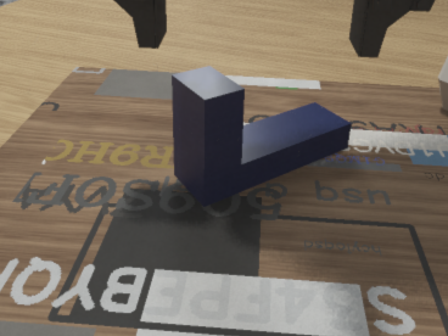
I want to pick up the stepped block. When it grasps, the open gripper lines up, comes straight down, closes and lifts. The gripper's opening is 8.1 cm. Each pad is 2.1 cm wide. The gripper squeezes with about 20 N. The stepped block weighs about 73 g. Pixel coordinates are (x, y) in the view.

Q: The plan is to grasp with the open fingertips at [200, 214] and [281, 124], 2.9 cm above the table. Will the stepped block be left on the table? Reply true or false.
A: true
